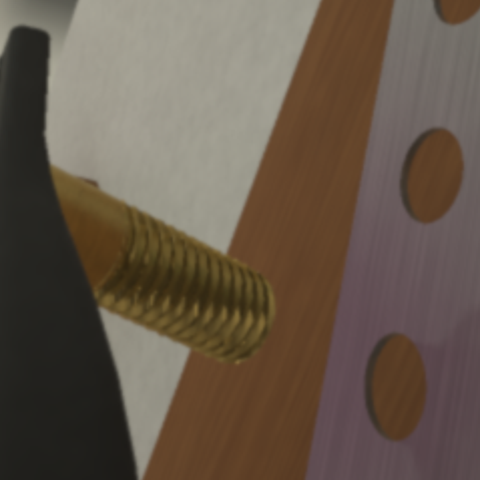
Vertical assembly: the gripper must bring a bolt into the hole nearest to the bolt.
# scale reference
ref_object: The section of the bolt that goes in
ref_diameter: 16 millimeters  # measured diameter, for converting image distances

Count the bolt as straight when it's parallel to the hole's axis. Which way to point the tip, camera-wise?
Toward the camera.

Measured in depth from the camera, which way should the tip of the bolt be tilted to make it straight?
Toward the camera

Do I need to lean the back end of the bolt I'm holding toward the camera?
No.

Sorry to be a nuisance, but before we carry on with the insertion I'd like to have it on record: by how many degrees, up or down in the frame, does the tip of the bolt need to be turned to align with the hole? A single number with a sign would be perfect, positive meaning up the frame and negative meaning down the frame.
+10°

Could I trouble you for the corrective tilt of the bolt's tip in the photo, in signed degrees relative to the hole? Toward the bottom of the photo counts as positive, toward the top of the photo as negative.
-10°

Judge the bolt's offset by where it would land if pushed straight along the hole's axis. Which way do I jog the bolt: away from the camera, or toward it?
away

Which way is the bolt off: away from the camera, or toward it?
toward

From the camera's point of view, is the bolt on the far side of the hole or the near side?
The near side

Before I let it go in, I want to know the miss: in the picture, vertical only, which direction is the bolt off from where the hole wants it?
Up

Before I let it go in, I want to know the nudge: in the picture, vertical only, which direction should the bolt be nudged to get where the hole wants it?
Down

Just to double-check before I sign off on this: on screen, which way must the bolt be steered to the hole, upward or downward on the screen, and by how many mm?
Downward, 5.8 mm
